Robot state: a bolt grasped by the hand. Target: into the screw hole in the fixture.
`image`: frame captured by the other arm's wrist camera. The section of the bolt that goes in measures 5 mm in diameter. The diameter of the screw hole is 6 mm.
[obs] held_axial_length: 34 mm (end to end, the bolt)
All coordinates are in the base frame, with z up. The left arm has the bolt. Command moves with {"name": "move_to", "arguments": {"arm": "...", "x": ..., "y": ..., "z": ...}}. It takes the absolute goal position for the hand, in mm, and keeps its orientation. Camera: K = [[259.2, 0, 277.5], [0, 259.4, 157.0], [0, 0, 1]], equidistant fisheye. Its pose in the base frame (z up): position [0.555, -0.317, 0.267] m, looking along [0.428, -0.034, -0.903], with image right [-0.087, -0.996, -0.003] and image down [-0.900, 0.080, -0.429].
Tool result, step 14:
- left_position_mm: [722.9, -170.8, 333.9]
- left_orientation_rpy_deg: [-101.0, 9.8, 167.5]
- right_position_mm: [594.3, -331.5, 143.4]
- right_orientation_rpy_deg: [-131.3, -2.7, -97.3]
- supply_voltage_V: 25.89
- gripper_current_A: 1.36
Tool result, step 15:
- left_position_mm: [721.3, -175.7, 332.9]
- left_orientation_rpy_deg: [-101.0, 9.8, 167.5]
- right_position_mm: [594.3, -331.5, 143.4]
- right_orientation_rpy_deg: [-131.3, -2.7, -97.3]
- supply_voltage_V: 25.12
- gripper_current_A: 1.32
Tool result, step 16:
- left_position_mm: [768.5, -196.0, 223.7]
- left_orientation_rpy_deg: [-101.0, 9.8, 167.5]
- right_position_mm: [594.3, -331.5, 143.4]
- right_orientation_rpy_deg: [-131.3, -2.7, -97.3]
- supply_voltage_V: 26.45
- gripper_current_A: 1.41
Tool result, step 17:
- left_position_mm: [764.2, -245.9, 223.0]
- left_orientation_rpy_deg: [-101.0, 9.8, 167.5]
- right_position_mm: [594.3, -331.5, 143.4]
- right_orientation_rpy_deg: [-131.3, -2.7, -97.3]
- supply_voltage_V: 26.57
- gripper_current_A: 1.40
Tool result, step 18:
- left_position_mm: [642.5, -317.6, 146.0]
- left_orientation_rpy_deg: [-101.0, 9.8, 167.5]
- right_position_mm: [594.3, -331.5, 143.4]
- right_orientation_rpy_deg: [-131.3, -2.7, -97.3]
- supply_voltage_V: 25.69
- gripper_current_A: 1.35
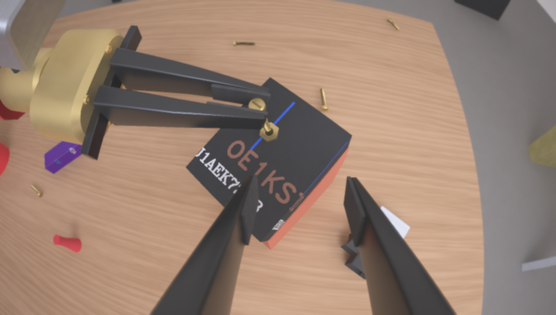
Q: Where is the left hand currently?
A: [642.5, -317.6, 146.0]
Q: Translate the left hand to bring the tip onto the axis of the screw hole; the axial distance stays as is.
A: {"name": "move_to", "arguments": {"arm": "left", "x": 642.5, "y": -317.6, "z": 146.0}}
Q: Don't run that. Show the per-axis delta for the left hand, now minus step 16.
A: [-126.0, -121.6, -77.7]
